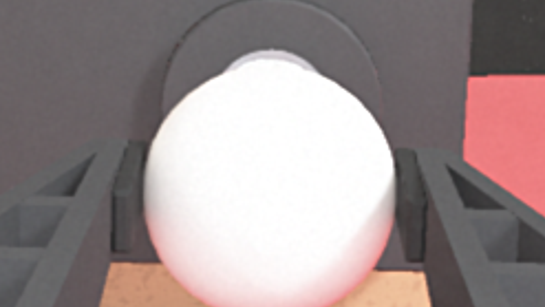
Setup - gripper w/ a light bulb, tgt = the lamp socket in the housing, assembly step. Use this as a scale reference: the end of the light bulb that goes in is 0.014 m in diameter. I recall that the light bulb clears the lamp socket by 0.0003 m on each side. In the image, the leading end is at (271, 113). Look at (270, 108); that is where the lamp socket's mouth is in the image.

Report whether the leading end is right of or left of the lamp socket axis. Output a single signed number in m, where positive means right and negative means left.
0.000

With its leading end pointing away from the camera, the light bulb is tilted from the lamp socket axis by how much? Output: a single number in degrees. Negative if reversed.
0
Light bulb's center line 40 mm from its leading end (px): (268, 226)
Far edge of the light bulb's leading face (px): (269, 166)
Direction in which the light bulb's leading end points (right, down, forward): [0.01, -0.21, 0.98]
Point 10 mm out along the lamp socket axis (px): (270, 131)
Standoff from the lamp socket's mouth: 0.003 m
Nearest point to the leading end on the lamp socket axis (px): (270, 114)
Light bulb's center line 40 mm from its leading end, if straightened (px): (267, 225)
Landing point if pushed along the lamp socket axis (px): (271, 107)
